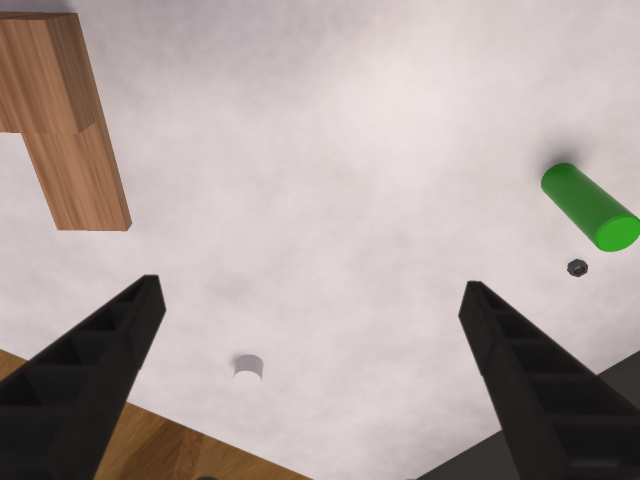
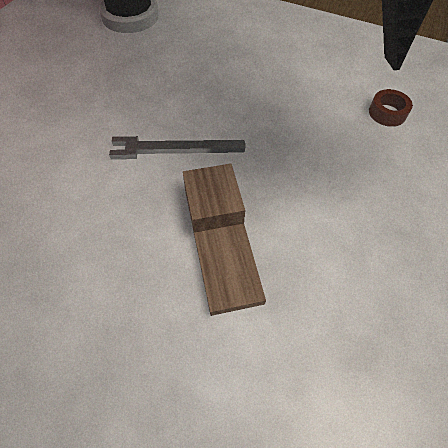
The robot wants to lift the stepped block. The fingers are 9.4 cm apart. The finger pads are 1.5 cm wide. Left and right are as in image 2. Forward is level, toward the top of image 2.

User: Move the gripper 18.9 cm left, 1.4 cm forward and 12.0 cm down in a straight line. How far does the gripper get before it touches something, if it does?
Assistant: All the way
